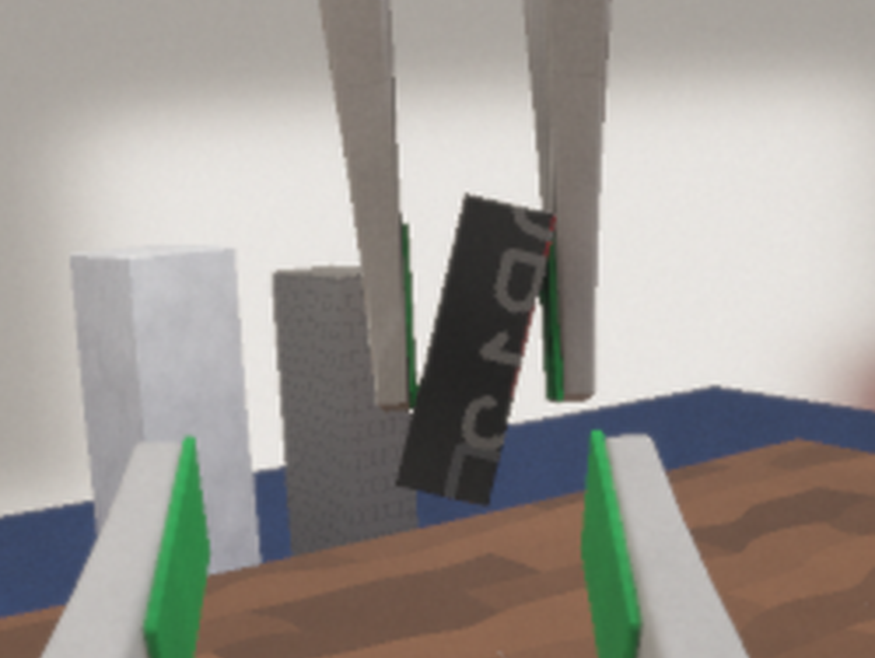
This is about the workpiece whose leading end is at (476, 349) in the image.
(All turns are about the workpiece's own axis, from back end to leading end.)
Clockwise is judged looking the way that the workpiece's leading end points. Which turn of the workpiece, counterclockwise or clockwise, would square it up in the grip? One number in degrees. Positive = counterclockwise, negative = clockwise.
-16
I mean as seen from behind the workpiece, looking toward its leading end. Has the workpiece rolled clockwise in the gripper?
no
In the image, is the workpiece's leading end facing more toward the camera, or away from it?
toward
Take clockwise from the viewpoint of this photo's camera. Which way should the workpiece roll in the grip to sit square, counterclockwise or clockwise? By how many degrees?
counterclockwise, 16 degrees
